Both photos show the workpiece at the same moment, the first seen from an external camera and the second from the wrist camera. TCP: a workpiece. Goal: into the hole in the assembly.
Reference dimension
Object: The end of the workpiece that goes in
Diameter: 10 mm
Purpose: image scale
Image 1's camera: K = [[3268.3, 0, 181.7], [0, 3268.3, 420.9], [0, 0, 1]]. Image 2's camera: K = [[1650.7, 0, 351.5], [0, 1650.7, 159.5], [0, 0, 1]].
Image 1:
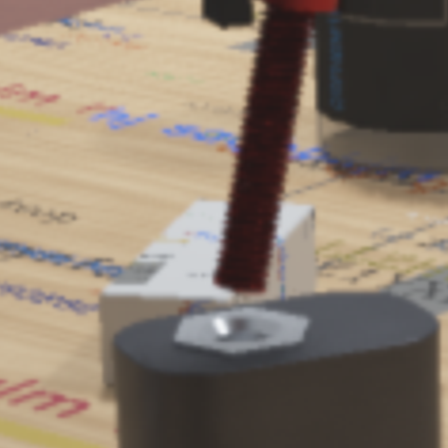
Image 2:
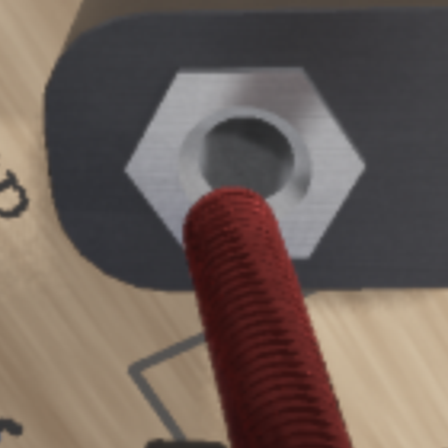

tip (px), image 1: [239, 287]
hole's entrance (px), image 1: [241, 329]
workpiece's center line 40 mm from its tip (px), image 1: [279, 60]
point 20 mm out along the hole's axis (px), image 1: [238, 218]
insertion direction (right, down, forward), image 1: [0.04, 0.94, 0.33]
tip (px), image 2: [228, 226]
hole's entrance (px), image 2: [244, 168]
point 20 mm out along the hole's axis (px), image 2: [230, 263]
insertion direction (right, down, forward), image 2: [0.01, -0.45, 0.89]
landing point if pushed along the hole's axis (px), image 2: [234, 188]
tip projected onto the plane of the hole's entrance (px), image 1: [240, 334]
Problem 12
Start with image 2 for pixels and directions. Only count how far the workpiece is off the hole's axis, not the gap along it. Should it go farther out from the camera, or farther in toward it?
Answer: Farther in toward the camera, 2.6 mm.
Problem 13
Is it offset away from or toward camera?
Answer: Away
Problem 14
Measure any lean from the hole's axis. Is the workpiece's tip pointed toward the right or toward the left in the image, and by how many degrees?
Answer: Toward the left, 12°
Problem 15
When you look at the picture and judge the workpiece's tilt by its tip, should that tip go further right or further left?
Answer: The tip should go further right.
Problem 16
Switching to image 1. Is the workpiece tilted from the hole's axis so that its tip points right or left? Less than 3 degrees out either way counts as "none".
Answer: left
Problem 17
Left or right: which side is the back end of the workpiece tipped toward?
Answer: Right
